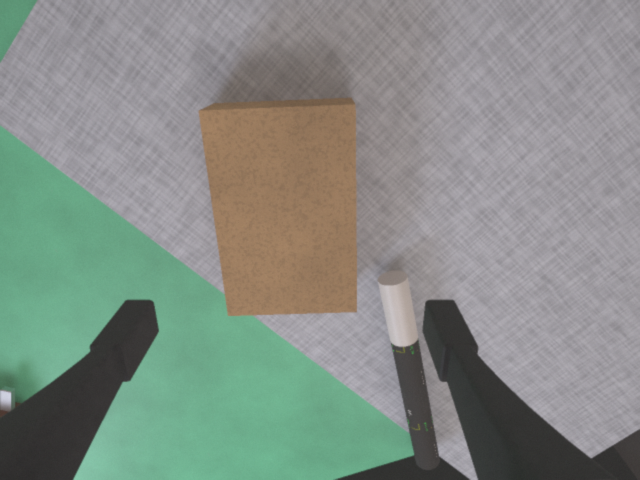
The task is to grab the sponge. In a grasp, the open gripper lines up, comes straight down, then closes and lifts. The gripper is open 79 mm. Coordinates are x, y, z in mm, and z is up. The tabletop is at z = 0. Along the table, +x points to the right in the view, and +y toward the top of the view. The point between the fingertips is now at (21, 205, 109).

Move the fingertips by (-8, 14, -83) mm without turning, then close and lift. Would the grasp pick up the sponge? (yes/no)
yes

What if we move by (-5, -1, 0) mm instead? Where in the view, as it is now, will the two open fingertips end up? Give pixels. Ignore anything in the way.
(142, 317) and (407, 317)

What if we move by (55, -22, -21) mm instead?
(338, 336) and (559, 336)

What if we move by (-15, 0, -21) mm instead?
(135, 281) and (366, 281)

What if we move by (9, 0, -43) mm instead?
(219, 254) and (424, 254)
